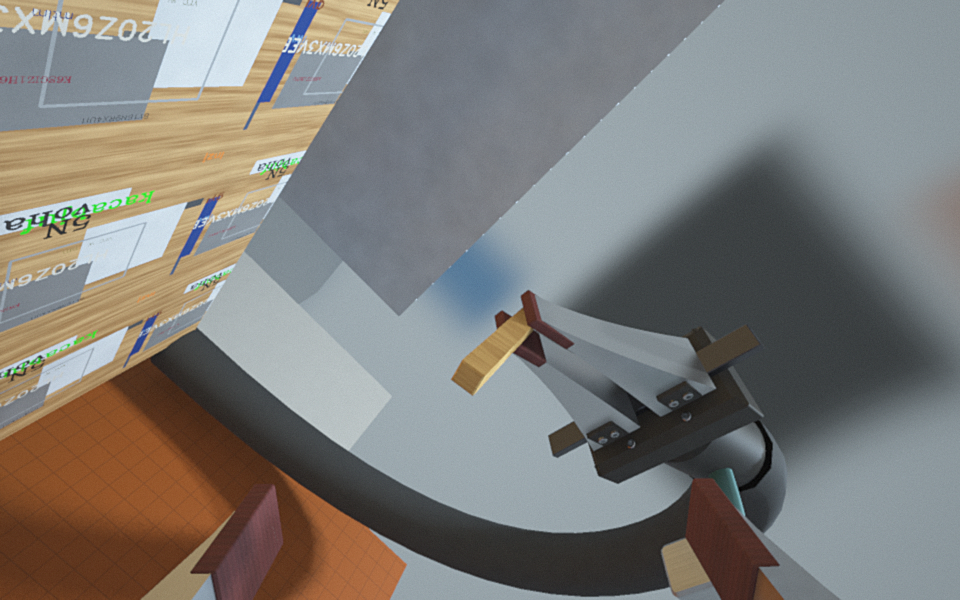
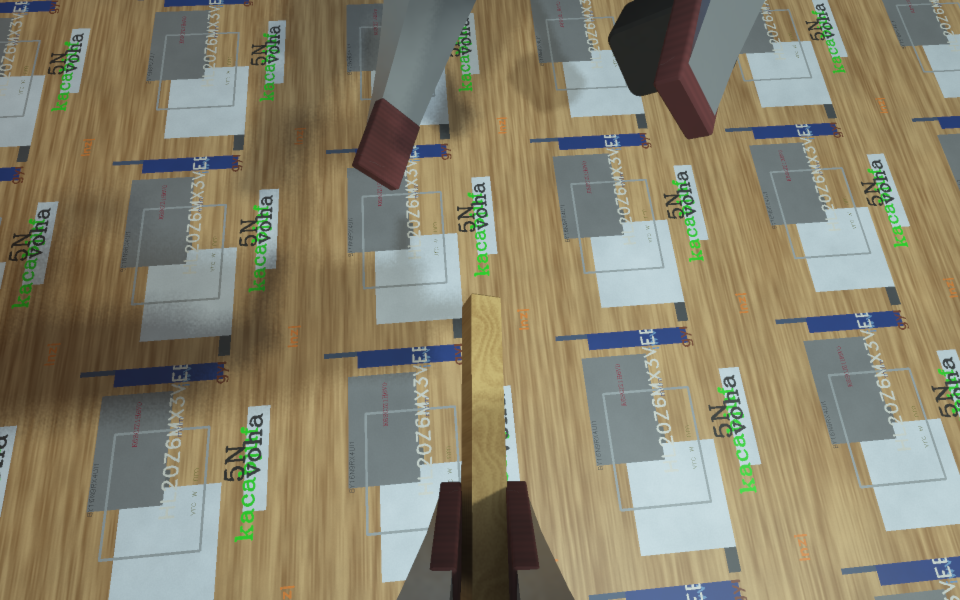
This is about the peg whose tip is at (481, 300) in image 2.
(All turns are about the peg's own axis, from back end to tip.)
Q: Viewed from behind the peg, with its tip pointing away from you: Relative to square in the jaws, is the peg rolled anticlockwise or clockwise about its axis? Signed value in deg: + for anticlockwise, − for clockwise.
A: -20
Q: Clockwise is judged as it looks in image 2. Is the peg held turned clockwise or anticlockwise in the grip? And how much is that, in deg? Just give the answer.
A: 20° clockwise
